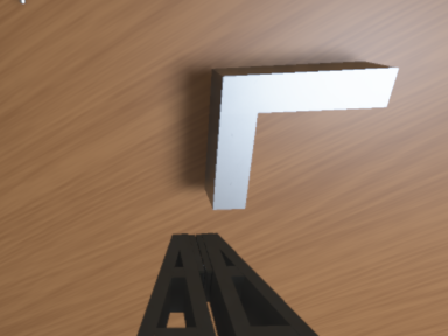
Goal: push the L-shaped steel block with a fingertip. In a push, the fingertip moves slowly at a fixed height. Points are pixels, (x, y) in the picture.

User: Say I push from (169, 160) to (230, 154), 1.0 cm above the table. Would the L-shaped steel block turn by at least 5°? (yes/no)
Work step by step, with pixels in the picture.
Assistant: In the picture, it goes mostly right.
The center of mass is at (265, 116).
The push's line passes below the center of mass.
Pushing right, below the center of mass, turns it counterclockwise.
Answer: yes
